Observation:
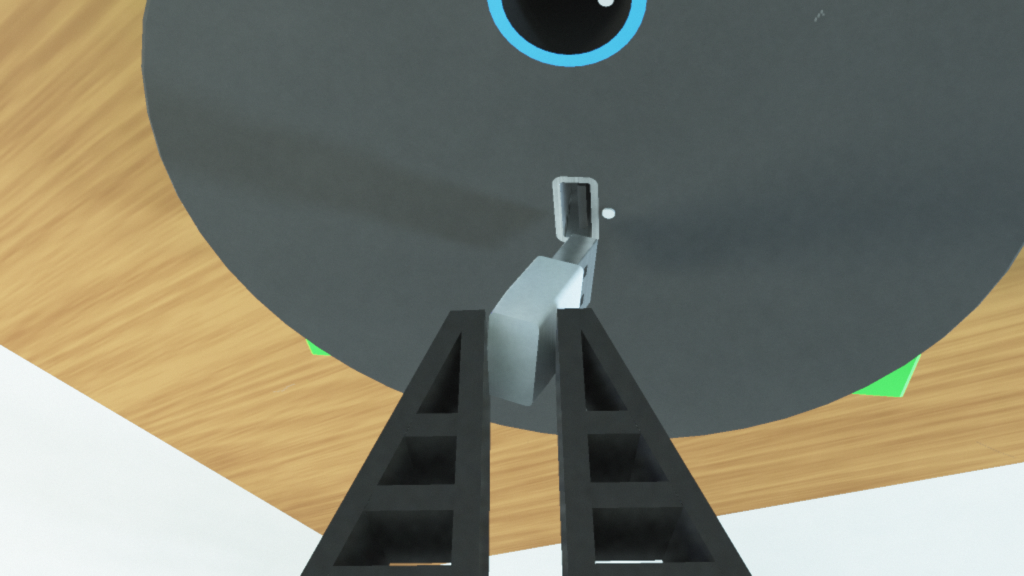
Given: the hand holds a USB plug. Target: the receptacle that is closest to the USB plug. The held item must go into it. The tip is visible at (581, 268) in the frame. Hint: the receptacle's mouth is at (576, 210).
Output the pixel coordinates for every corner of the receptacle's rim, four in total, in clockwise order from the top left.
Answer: (559, 181), (590, 182), (592, 238), (563, 237)

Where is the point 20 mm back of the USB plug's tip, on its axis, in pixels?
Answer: (538, 324)

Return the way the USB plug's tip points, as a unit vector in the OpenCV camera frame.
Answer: [0.38, -0.44, 0.81]

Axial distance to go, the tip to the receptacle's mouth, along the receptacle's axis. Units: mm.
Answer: 5.3 mm

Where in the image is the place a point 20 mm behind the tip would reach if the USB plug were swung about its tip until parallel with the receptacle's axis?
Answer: (567, 365)

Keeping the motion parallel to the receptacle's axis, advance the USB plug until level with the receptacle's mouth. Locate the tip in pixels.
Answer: (584, 245)

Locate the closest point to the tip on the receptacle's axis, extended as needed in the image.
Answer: (572, 234)

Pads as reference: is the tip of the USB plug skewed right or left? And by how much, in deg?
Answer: 22.0° right

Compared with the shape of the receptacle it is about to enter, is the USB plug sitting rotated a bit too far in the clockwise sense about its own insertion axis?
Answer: Yes

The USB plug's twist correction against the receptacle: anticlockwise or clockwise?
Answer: The twist correction is anticlockwise.

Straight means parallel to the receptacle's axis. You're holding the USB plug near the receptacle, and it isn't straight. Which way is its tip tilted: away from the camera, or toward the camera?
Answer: away

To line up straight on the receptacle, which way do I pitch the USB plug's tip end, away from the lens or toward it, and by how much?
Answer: Toward the lens, 19.6°

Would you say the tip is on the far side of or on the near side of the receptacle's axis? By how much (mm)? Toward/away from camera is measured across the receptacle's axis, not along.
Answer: 7.7 mm to the far side

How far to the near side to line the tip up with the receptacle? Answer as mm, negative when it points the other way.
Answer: 7.7

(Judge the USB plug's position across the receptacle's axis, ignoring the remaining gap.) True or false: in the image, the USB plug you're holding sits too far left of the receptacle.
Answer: False

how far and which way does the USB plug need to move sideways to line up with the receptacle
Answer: 2.2 mm left

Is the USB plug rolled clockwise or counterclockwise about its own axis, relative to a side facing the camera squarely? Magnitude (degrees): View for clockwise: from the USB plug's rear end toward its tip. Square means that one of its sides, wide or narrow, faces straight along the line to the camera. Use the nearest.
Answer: 26.7° counterclockwise
